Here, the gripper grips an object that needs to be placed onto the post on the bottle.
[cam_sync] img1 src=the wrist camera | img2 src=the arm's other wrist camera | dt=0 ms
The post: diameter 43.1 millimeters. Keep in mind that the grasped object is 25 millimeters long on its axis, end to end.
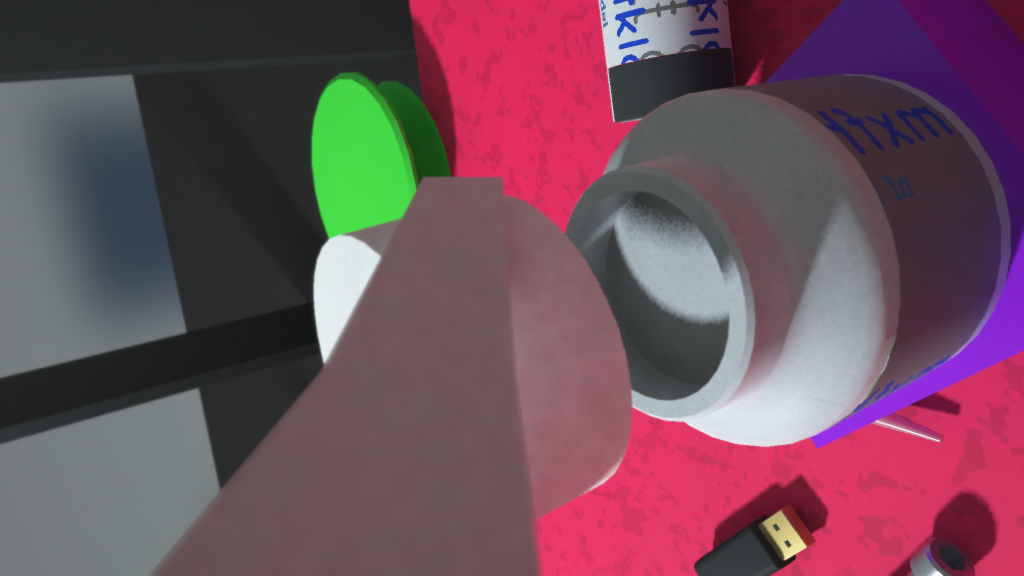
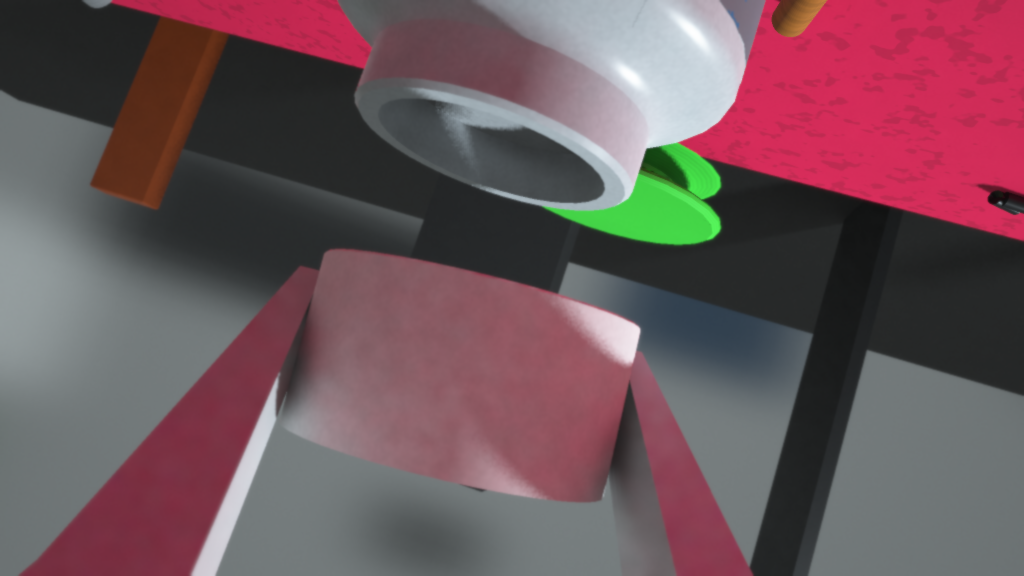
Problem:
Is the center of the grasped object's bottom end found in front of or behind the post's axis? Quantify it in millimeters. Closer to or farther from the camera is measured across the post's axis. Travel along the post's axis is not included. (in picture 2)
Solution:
Behind, 5.9 mm
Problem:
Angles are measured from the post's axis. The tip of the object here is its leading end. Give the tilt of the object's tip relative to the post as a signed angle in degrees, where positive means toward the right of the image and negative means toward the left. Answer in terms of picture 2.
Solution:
-4.9°
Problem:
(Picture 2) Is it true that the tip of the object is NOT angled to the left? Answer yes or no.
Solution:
no
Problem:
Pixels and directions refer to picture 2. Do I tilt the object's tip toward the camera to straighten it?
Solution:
No.
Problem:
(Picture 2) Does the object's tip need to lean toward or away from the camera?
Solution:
It needs to lean away from the camera.
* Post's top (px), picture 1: [642, 297]
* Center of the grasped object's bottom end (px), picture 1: [527, 343]
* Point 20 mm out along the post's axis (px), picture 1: [548, 327]
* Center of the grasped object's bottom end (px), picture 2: [483, 293]
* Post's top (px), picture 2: [491, 156]
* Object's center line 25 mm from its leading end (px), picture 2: [443, 454]
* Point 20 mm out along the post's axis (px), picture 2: [447, 281]
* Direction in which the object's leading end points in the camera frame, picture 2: [0.23, -0.97, 0.11]
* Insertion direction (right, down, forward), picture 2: [0.31, -0.94, 0.14]
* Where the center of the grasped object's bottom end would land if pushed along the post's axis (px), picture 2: [522, 178]
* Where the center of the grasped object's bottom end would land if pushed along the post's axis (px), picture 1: [614, 315]
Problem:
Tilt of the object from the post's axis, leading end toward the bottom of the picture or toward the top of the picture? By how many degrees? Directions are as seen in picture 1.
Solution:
Up, 3.2°
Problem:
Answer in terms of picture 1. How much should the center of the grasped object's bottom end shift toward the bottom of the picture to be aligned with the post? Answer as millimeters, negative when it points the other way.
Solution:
-1.4
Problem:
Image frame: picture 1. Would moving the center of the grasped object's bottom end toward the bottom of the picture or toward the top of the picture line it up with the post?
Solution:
Up
